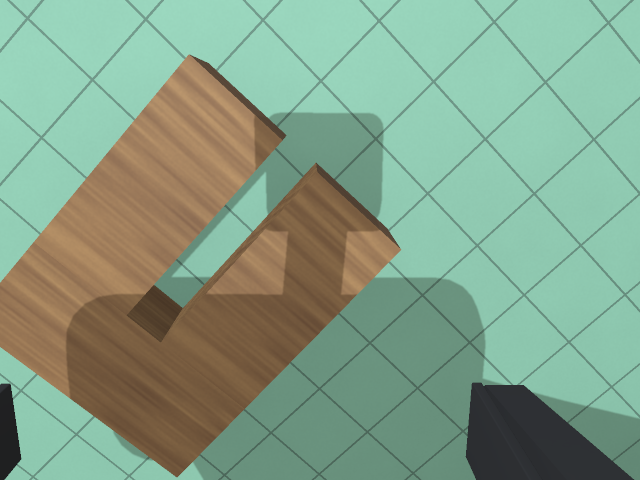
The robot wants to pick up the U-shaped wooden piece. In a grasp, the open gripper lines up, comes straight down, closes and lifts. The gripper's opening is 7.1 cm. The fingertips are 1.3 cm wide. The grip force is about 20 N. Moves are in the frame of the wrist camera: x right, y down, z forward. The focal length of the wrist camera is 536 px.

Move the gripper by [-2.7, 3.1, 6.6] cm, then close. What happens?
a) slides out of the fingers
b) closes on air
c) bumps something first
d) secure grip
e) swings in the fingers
b
